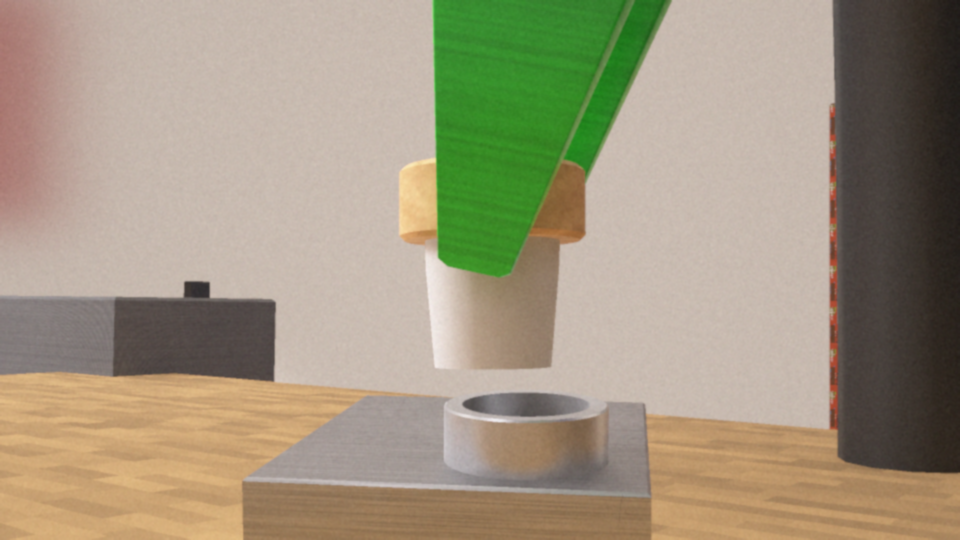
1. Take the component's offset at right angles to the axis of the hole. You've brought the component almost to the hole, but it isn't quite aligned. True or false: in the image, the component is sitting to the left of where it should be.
True

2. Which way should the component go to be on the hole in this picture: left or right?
right

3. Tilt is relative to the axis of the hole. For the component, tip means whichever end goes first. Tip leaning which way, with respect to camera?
Toward the camera.

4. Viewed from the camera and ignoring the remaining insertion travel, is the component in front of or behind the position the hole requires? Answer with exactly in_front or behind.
in_front

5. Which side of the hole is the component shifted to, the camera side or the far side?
The camera side, 10.1 mm.

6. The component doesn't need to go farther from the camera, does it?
Yes, it does.
